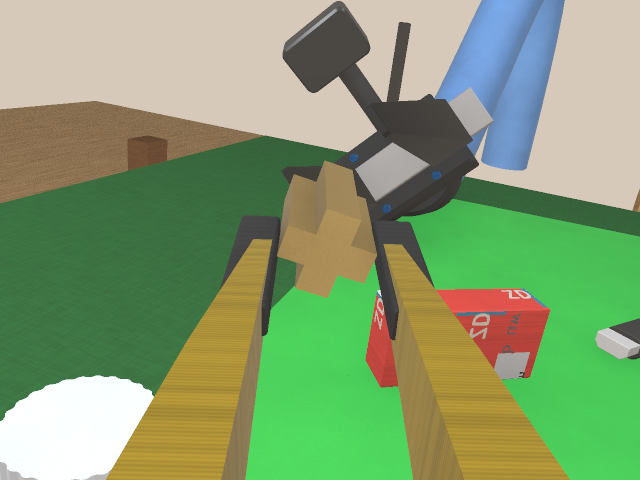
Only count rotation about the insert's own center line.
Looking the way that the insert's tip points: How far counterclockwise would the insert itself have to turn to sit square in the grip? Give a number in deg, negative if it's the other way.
17.5
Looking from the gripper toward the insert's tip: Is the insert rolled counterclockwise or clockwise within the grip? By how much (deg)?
Clockwise, 17.5°
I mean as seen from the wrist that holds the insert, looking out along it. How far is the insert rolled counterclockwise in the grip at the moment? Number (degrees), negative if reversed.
-17.5
